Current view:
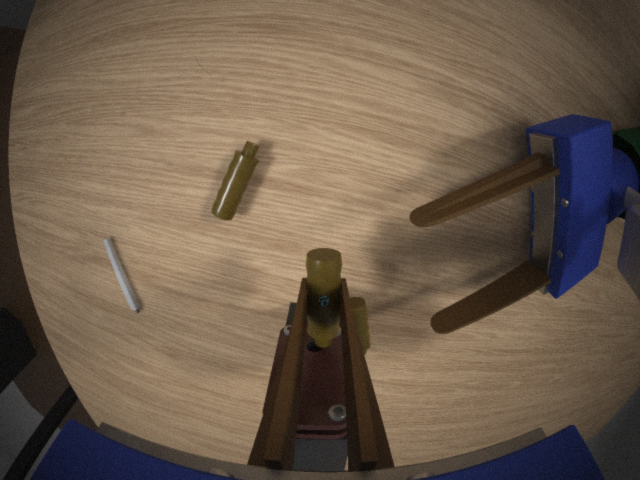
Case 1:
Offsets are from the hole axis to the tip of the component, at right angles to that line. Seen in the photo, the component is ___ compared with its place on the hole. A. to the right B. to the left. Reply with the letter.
A
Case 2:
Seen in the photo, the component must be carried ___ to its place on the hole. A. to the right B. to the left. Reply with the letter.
B
